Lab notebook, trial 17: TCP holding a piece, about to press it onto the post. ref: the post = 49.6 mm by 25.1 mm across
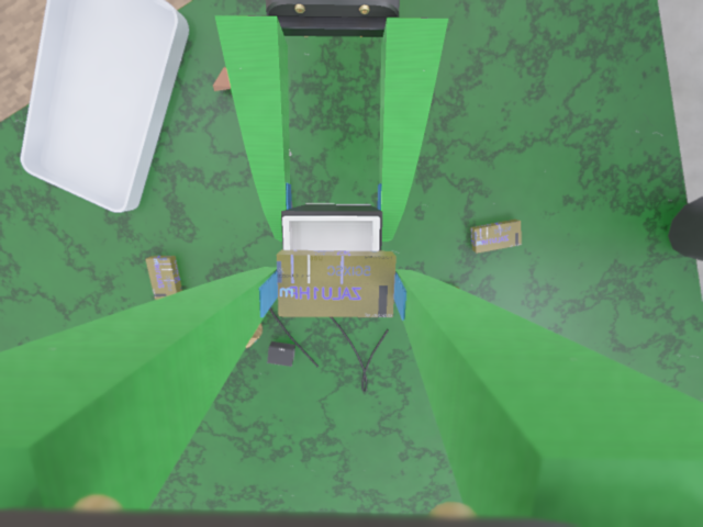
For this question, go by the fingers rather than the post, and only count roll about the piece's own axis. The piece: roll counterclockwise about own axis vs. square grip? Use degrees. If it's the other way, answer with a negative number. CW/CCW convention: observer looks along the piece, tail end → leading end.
0
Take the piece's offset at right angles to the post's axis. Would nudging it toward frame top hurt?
No
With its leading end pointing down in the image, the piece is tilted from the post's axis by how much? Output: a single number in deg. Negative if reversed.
0
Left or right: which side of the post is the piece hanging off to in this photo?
right
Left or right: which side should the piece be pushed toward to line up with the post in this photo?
left
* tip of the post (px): [331, 241]
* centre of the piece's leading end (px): [336, 279]
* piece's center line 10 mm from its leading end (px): [336, 285]
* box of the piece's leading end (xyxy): [282, 249, 391, 307]
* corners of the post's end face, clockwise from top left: [282, 217], [379, 217], [378, 265], [284, 265]
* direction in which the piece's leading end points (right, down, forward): [-0.03, -0.23, 0.97]
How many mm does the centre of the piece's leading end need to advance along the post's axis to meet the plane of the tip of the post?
Can't tell exactly from nearly end-on: probably 5 to 22 mm. A side view would help.
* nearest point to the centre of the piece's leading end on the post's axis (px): [330, 244]
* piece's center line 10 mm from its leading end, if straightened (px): [336, 285]
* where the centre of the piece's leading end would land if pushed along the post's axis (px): [337, 274]
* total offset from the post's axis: 17.9 mm
